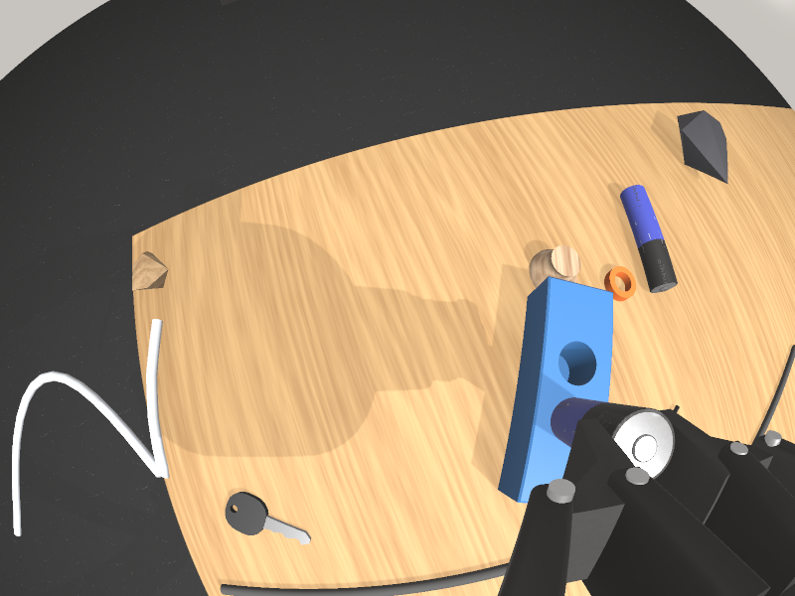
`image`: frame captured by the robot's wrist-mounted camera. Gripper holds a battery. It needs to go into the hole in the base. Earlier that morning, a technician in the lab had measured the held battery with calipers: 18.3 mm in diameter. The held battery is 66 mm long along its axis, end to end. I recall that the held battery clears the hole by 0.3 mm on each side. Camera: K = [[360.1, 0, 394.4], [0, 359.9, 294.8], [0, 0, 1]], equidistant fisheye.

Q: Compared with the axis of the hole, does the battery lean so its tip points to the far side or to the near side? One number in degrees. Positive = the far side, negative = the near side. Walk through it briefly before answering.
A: Tip at (572, 420)
50 mm back along its center line: (619, 438)
If it were straight, that would be at (652, 415)
The difference has a component of 32.6 px to the near side
At about 2.85 px/mm, that's 32.6 / 2.85 = 11.4 mm
Its rear end leans asin(11.4 / 50) = 13° that way, so its tip points to the far side
=> 13

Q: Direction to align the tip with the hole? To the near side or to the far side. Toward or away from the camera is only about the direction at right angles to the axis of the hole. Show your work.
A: Tip at (572, 420), hole at (578, 363)
Gap along the axis ≈ 3.6 mm
Pushed straight in, it lands at (568, 420)
Its miss has a component of 17.6 px to the near side
Scale that way ≈ 2.09 px/mm
Offset = 17.6 / 2.09 = 8.4 mm
=> Far side

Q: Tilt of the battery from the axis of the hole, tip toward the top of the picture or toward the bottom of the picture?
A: Up

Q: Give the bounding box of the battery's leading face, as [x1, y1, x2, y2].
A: [550, 397, 593, 442]

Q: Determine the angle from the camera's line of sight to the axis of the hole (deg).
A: 30

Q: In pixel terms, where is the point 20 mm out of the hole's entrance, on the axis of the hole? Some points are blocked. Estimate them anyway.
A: (602, 354)

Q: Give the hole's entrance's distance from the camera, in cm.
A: 15.7 cm
